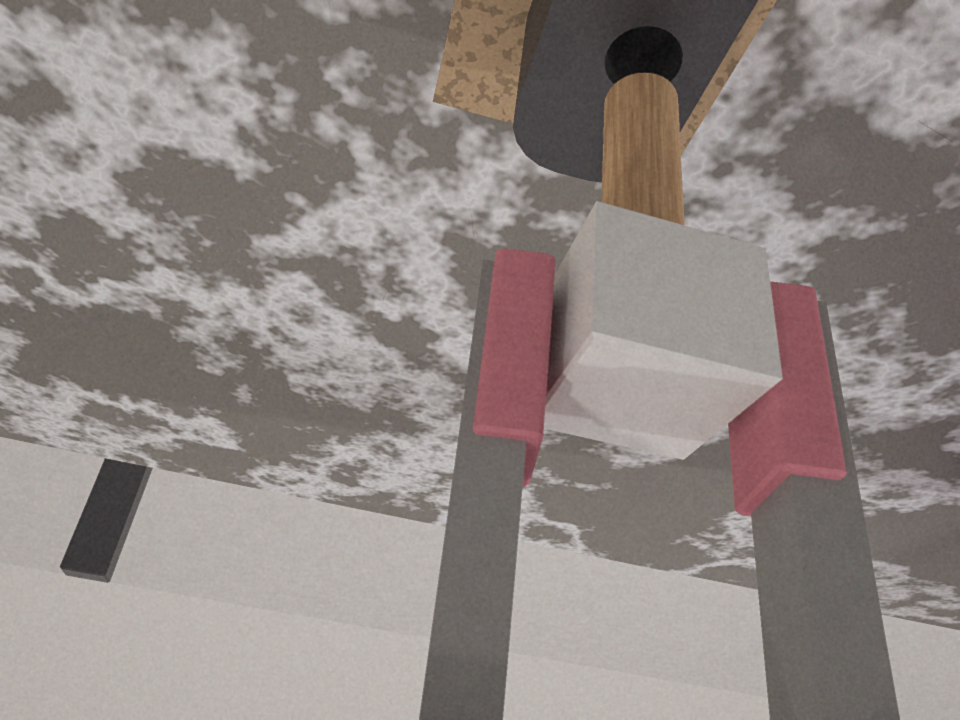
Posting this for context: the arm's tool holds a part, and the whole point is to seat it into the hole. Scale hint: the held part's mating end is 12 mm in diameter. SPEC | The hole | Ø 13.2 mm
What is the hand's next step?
Move the part 1.3 mm nearer to the camera. Then slide it straight in.
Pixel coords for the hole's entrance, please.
[643, 61]
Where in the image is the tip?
[640, 103]
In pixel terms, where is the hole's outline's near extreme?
[642, 26]
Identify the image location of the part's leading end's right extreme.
[677, 100]
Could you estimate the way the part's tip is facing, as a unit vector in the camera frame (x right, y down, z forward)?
[0.11, -0.83, 0.54]
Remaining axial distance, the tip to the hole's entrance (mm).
9.6 mm
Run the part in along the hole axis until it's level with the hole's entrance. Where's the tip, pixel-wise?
[640, 68]
